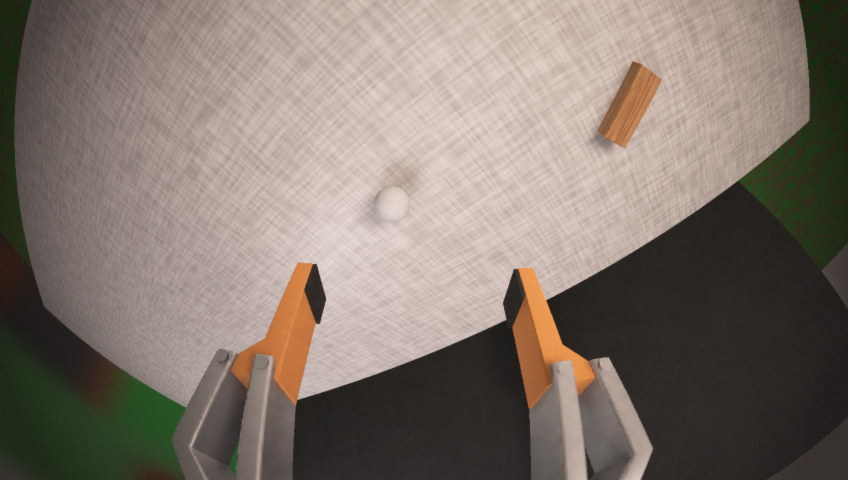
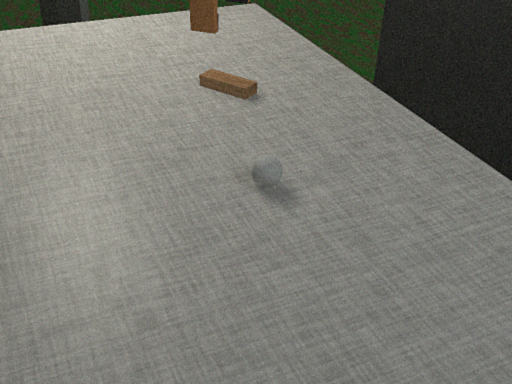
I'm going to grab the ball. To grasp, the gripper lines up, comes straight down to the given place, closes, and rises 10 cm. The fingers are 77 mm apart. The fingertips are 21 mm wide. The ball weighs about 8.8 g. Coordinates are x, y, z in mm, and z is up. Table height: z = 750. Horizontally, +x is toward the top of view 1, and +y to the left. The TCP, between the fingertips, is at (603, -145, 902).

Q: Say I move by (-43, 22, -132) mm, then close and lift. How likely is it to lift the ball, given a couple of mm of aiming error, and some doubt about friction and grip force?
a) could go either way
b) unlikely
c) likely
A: a

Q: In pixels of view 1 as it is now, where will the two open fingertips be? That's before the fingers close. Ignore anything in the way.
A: (345, 198) and (439, 200)

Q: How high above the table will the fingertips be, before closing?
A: 19 mm
